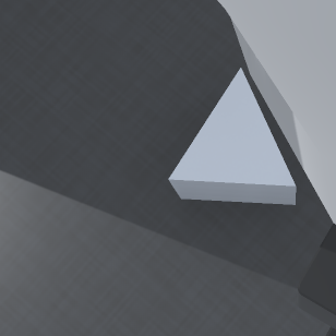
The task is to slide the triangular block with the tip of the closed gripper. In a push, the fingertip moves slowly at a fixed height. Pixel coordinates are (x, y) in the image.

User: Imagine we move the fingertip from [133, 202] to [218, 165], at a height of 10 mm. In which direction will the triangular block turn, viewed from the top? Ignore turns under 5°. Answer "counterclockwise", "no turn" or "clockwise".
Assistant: counterclockwise
